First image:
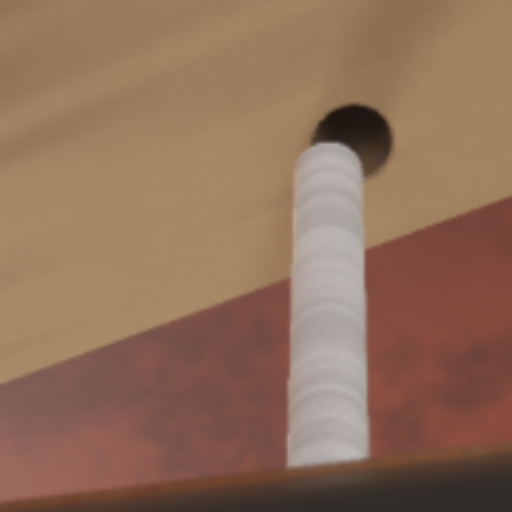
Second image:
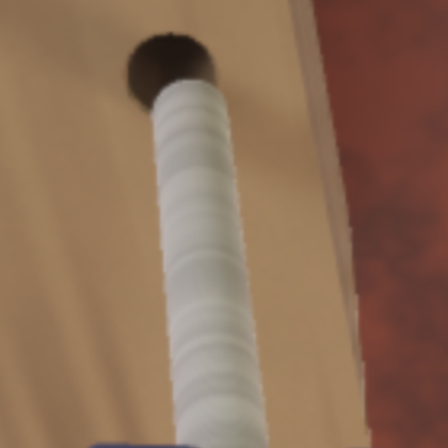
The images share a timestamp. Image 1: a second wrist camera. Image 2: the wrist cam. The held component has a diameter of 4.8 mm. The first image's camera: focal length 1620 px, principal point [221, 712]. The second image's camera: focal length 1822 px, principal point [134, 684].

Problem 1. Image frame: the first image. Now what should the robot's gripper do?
Tilt the held component's tail end 4° toward the camera, pivoting on its tip. Shift the held component 2 mm right and 1 mm toward the camera. Then slide it straight in.
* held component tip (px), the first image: [328, 173]
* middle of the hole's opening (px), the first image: [352, 144]
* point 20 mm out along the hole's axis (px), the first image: [361, 299]
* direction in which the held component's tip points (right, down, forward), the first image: [0.04, -0.77, 0.64]
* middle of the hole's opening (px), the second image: [171, 76]
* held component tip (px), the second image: [189, 113]
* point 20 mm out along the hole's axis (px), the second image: [165, 250]
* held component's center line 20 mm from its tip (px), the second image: [208, 299]
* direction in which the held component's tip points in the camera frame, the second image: [-0.03, -0.74, 0.67]
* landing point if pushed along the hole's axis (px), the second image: [190, 104]
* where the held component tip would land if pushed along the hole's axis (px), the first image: [328, 165]
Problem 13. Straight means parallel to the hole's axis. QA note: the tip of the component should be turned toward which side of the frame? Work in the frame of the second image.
Right
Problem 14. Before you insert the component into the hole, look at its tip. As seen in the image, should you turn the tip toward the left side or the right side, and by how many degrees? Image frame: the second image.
The right side, 4 degrees
